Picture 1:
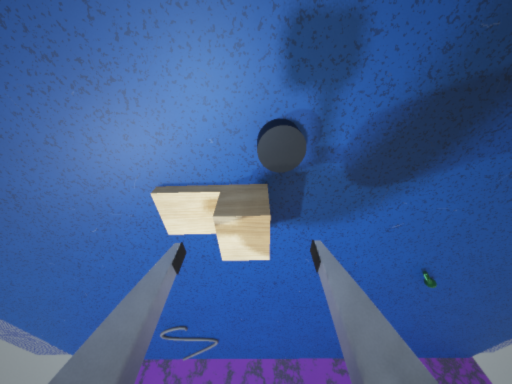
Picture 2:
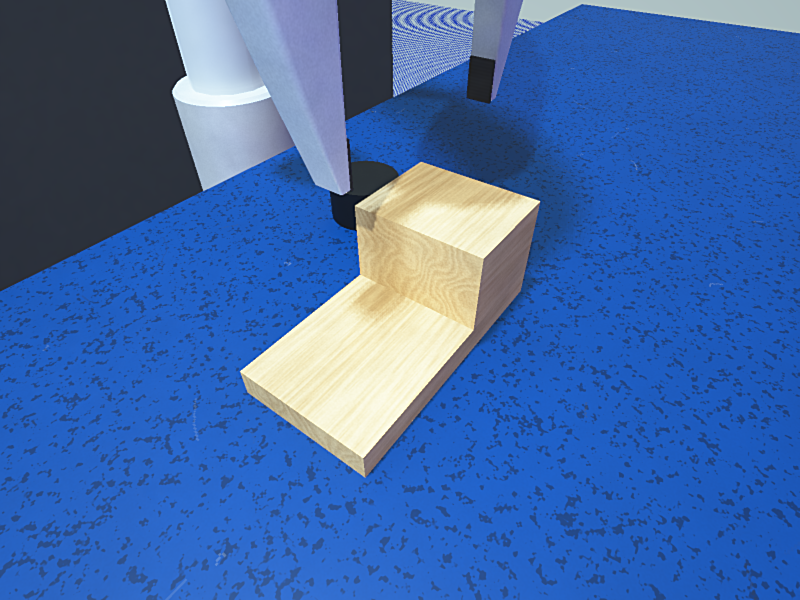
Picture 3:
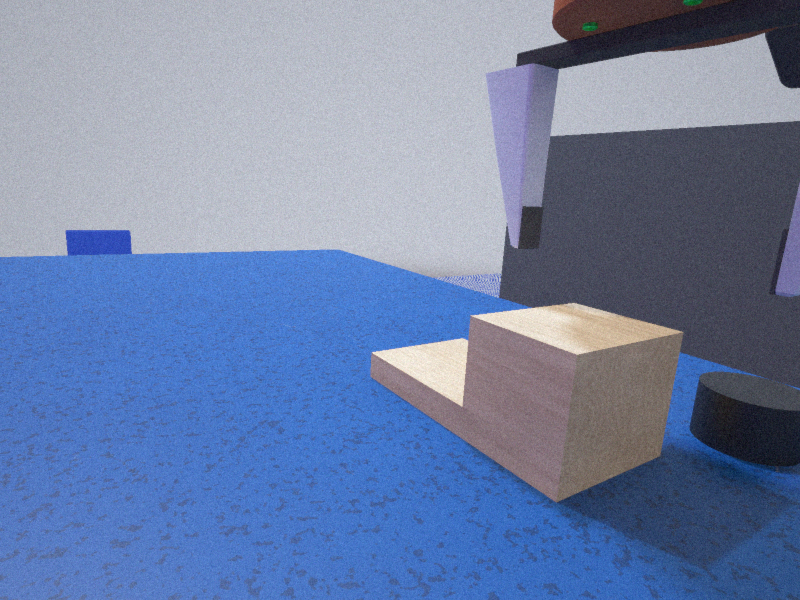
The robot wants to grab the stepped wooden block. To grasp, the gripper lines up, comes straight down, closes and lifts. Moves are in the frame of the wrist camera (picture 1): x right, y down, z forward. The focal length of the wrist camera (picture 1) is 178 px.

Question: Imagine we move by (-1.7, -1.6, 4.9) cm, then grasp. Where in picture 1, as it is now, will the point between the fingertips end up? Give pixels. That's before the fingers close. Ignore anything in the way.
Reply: (232, 215)

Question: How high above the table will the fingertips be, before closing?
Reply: 2.0 cm

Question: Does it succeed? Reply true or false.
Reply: true

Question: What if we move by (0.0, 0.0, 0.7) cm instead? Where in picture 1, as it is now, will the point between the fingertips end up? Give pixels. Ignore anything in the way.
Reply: (247, 243)

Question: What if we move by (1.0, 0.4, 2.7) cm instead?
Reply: (259, 241)

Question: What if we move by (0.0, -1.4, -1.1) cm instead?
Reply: (246, 230)

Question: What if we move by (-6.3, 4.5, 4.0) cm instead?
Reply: (185, 279)

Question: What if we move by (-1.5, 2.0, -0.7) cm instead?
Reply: (225, 276)

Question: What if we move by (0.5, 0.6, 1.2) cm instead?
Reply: (254, 249)

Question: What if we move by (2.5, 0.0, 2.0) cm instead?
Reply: (277, 238)

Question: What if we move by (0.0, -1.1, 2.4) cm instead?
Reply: (248, 225)
